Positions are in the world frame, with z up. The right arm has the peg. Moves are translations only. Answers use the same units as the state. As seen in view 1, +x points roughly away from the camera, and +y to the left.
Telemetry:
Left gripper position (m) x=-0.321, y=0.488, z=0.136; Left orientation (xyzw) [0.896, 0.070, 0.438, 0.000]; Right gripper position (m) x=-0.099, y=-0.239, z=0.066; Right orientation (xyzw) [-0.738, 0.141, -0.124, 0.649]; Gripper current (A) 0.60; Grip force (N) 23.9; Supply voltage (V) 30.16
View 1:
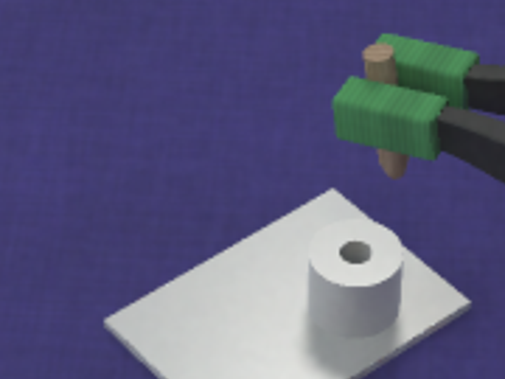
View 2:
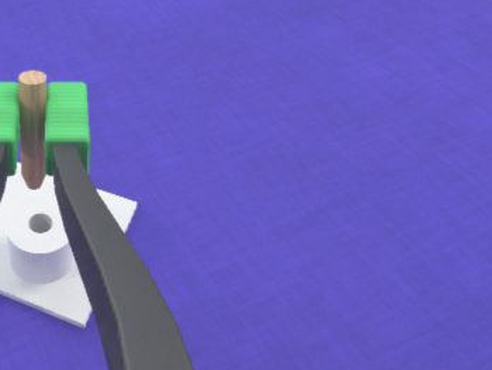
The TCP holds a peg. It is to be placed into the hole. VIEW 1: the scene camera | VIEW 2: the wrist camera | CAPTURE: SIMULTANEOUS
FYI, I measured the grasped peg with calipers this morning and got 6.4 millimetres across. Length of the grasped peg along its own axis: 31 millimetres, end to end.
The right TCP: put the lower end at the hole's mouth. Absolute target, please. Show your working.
Now at x=-0.099, y=-0.239, z=0.066
Move by x=0.004, y=0.008, z=-0.028
x: -0.099 + 0.004 = -0.095
y: -0.239 + 0.008 = -0.231
z: 0.066 - 0.028 = 0.038
Answer: x=-0.095, y=-0.231, z=0.038

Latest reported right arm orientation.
[-0.738, 0.141, -0.124, 0.649]

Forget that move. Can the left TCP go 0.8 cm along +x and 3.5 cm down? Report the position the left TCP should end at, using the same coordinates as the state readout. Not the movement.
x=-0.313, y=0.488, z=0.101
